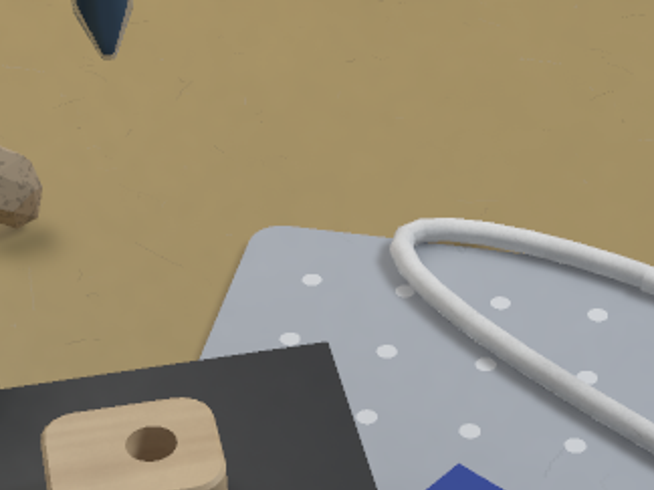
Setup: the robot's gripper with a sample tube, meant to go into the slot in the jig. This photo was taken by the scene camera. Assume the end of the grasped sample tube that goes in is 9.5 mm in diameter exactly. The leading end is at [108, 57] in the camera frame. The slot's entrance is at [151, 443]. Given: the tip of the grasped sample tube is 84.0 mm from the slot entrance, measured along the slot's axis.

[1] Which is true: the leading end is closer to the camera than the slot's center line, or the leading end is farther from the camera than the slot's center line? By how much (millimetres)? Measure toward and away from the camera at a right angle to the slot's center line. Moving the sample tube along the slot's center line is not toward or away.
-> Farther, 0.1 mm

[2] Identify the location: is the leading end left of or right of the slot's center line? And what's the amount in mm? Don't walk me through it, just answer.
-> Right, 0.3 mm

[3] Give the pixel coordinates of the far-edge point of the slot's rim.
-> [149, 426]

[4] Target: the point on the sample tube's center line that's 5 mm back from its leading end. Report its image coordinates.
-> [105, 28]

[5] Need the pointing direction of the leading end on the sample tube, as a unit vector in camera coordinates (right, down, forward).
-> [0.03, 0.74, 0.67]

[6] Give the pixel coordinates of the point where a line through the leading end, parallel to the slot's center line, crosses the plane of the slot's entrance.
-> [152, 443]
